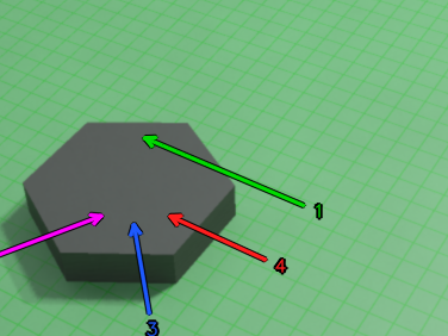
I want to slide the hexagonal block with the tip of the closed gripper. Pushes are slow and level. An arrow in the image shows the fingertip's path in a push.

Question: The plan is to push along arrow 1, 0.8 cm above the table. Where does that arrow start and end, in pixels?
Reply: From (303, 205) to (145, 138)

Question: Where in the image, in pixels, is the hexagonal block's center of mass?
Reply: (129, 198)

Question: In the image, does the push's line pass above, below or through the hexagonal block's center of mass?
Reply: Above it

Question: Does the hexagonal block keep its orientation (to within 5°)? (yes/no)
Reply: no
